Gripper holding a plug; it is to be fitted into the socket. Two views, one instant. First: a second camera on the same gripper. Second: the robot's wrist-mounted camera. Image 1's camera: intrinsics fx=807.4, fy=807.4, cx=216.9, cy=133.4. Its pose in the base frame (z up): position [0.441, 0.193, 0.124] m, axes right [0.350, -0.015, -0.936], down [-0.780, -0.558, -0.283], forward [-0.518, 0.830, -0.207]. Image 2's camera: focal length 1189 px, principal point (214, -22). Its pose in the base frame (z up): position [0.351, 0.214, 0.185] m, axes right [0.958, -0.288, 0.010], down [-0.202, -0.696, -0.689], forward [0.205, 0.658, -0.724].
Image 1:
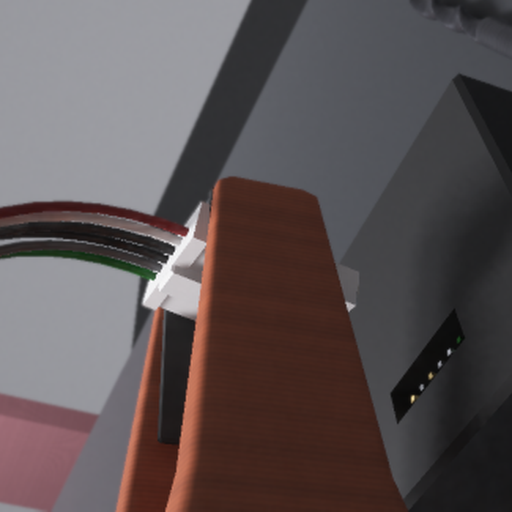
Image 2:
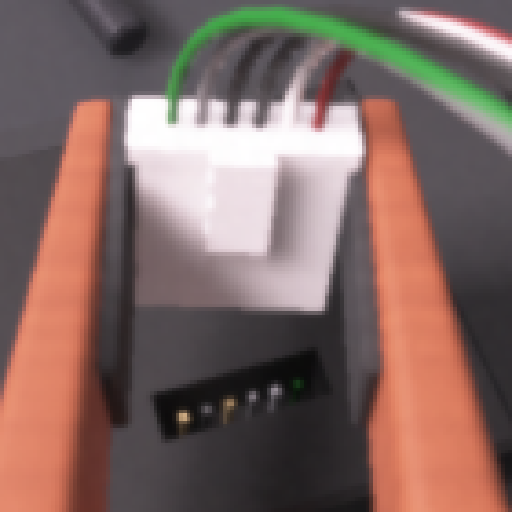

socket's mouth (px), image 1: (425, 367)
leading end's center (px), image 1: (326, 318)
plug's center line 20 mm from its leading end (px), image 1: (191, 263)
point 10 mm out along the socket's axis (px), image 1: (357, 350)
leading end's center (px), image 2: (229, 287)
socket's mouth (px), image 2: (241, 393)
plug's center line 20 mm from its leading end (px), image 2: (242, 148)
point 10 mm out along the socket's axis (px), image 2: (244, 348)
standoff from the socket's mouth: 13.9 mm
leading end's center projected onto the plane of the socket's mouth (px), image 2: (226, 353)
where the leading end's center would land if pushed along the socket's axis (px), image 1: (416, 341)

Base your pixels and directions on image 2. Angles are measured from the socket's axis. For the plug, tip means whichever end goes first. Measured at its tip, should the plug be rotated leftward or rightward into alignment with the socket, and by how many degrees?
Rightward, 2°

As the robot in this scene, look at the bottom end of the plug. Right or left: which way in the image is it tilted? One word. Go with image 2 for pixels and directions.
left

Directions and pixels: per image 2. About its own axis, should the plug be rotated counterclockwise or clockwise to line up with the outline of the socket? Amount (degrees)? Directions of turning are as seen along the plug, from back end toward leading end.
counterclockwise, 17°

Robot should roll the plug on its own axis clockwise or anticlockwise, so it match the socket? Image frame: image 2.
anticlockwise

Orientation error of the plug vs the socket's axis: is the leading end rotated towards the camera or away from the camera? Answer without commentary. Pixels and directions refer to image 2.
towards

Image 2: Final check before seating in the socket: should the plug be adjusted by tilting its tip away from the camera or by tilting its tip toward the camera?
It should be adjusted by tilting its tip 7° away from the camera.

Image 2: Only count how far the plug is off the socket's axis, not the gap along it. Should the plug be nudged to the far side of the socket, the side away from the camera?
No

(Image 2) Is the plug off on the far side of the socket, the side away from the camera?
Yes

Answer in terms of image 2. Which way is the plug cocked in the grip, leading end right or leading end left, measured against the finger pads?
left

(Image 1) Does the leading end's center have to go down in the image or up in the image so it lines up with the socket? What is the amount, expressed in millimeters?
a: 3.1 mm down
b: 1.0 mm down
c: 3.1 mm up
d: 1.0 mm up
a

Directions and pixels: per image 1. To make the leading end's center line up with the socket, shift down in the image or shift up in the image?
down

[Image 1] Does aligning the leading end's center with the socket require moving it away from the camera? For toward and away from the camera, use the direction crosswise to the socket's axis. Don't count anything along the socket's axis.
no
